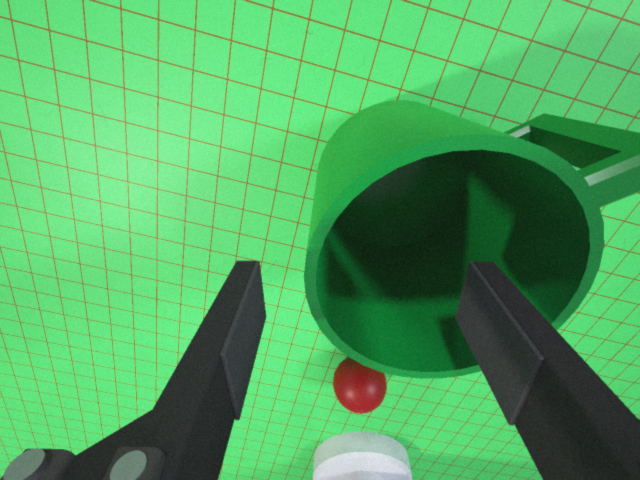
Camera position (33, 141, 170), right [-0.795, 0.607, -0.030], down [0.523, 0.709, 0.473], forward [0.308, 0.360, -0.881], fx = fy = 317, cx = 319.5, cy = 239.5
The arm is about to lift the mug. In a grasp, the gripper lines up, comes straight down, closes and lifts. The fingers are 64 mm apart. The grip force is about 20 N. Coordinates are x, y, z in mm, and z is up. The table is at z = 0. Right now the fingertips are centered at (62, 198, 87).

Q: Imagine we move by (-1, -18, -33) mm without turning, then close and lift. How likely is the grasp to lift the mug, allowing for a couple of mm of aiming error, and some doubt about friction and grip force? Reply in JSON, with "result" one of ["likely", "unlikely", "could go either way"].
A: {"result": "likely"}
